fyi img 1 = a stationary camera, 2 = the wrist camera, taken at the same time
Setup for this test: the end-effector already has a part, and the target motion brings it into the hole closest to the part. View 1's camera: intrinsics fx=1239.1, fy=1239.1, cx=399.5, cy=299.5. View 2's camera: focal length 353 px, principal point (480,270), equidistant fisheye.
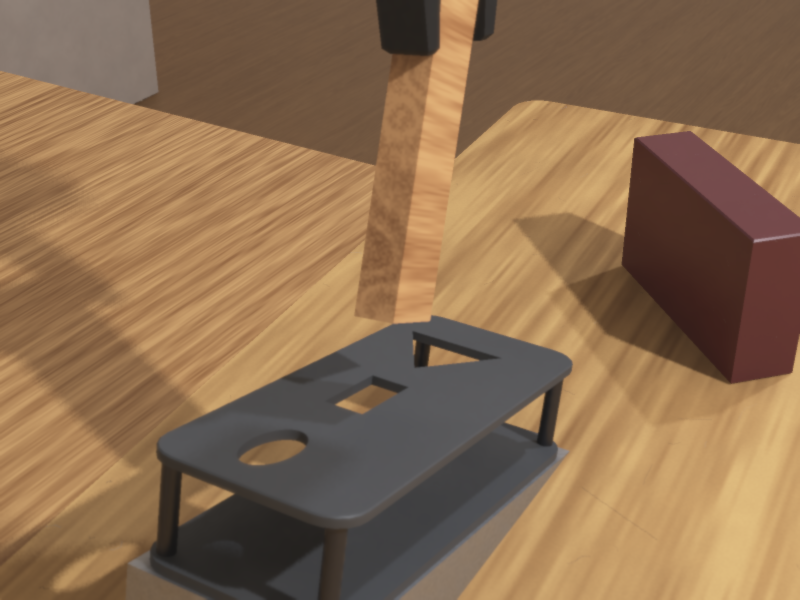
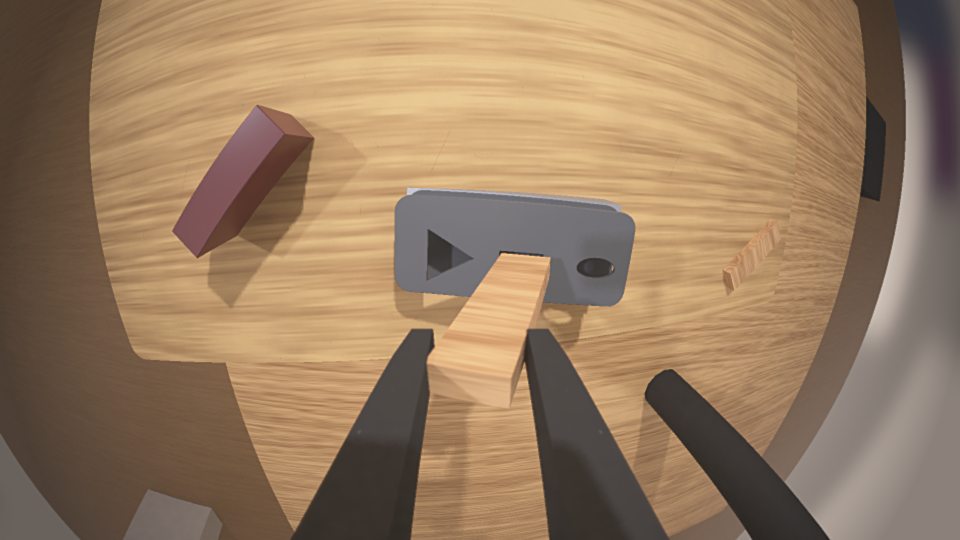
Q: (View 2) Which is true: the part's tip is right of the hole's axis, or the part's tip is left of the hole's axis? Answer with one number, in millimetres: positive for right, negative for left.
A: 2.1
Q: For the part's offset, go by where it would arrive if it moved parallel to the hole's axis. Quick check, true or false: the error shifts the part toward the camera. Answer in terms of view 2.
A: True
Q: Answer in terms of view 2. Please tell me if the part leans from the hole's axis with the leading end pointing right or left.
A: right
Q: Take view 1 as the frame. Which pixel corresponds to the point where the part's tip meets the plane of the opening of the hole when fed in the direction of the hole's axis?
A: (383,400)
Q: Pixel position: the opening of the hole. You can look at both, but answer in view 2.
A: (520,262)
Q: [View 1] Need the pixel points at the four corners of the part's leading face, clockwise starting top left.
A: (354,316), (392,314), (430,321), (393,323)
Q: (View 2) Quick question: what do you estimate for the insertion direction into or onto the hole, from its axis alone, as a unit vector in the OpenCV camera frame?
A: [0.05, -0.31, 0.95]
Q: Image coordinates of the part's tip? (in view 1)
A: (393,318)
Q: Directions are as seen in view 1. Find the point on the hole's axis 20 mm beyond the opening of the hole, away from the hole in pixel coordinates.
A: (375,324)
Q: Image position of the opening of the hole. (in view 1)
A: (367,394)
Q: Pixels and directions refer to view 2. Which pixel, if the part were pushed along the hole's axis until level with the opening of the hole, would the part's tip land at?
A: (522,253)
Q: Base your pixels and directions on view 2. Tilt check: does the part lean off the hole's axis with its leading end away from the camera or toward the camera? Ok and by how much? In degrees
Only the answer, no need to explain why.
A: toward, 1°
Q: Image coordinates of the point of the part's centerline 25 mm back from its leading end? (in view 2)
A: (515,286)
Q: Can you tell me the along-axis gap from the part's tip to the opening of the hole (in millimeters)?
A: 23.4 mm
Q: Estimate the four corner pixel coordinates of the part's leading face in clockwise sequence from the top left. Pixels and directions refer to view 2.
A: (501,253), (550,257), (549,278), (501,273)
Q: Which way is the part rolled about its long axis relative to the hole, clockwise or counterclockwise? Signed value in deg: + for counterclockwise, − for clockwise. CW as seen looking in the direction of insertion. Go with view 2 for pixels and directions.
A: 4
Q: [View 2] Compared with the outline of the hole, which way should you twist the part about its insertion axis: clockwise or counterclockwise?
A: Twist it clockwise.
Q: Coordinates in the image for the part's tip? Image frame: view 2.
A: (525,265)
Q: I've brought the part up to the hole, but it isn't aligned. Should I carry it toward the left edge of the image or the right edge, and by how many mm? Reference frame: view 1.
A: The left edge, 4.3 mm
